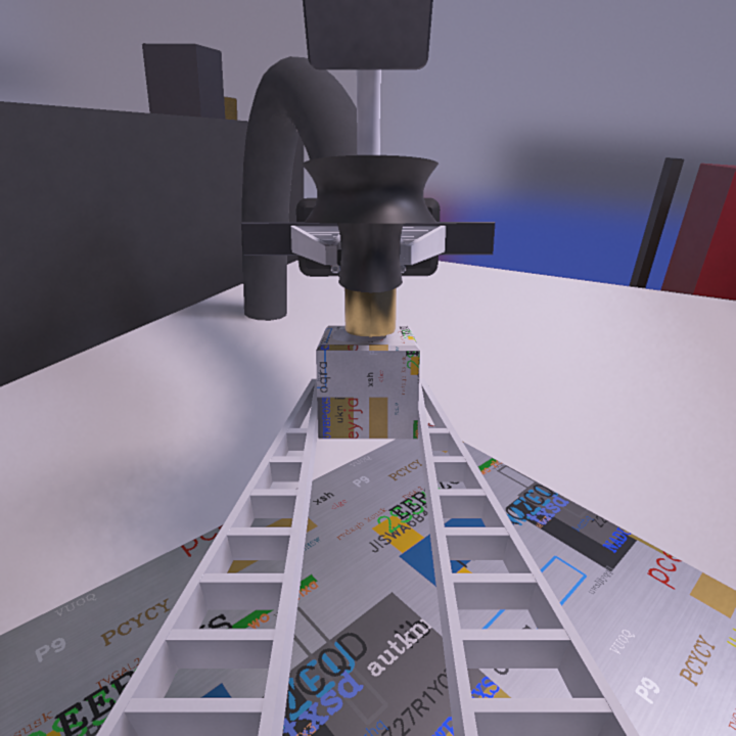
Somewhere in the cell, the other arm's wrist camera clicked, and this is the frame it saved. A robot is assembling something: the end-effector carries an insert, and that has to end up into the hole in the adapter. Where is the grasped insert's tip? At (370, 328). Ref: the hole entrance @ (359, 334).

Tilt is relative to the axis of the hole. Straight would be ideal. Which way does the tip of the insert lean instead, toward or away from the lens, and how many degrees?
Away from the lens, 2°

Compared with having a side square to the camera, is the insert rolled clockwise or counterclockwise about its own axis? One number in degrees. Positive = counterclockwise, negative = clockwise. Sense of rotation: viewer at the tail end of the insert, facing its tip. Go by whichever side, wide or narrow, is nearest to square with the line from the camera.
0

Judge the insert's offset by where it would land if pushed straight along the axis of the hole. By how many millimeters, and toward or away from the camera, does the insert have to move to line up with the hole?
6 mm away from the camera.

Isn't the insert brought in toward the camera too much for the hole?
Yes
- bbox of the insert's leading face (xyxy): [346, 321, 394, 336]
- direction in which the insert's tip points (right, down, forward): [0.00, 0.96, 0.29]
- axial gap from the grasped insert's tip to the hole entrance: 3 mm
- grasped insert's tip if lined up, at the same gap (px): (359, 325)
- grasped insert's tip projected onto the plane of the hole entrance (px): (370, 338)
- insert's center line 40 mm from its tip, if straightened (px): (370, 192)
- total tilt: 2 degrees
